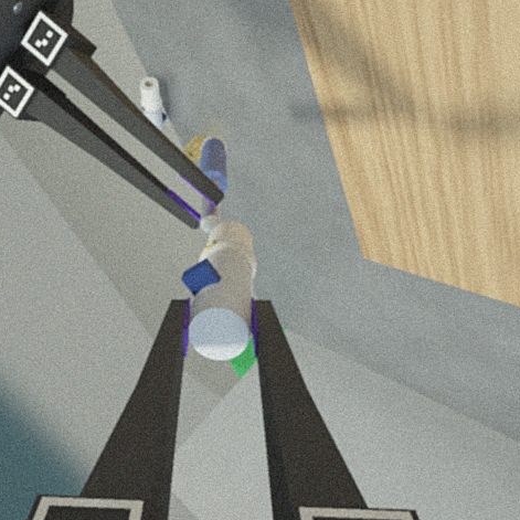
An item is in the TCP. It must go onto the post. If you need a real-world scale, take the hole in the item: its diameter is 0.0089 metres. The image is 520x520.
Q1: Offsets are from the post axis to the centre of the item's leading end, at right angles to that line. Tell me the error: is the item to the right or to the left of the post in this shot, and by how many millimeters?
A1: To the right, 9 millimeters

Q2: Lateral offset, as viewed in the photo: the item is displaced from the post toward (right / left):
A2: Right

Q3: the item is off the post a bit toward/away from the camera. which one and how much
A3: away, 5 mm

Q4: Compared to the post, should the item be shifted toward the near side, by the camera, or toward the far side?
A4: Toward the near side, 5 mm.

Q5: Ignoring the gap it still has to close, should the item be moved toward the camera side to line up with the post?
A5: Yes

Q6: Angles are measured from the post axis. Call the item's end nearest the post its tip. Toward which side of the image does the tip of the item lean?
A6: Right
